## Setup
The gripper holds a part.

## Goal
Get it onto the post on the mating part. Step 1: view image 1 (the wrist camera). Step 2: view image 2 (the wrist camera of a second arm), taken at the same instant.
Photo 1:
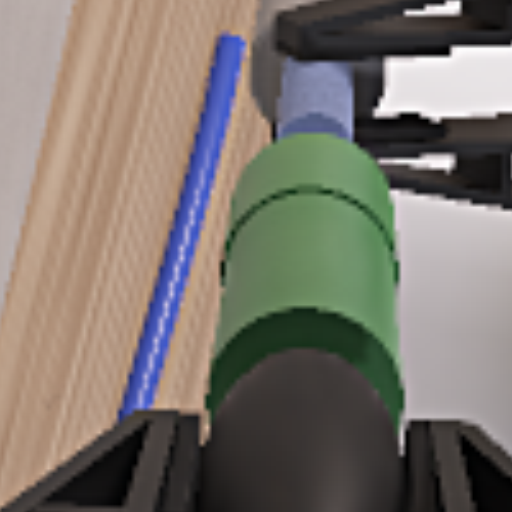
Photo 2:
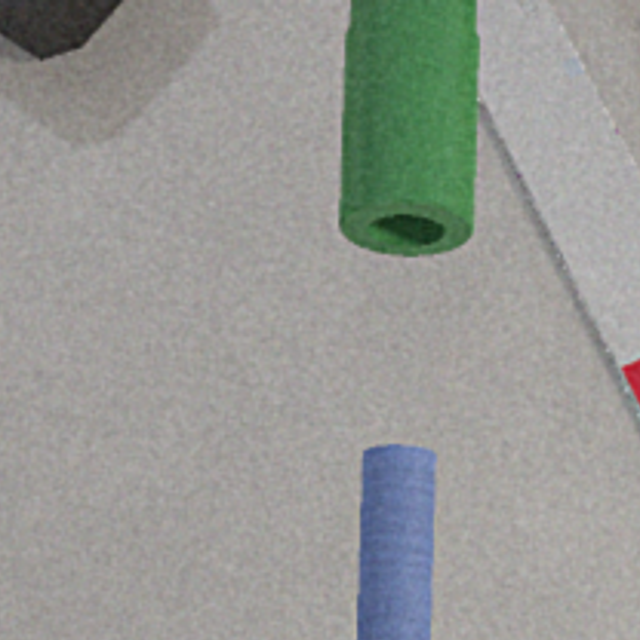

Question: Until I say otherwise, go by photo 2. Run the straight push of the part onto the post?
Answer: Yes. It's lined up and straight, so push it straight on.
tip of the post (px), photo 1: (314, 152)
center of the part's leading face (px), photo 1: (312, 212)
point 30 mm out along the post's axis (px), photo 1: (311, 231)
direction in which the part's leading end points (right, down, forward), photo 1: [-0.01, -0.34, 0.94]
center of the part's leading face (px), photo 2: (406, 231)
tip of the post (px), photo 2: (399, 454)
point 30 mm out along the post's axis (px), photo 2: (408, 169)
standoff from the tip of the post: 23.4 mm
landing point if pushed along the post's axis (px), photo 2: (399, 454)
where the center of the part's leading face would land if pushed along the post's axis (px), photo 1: (314, 152)
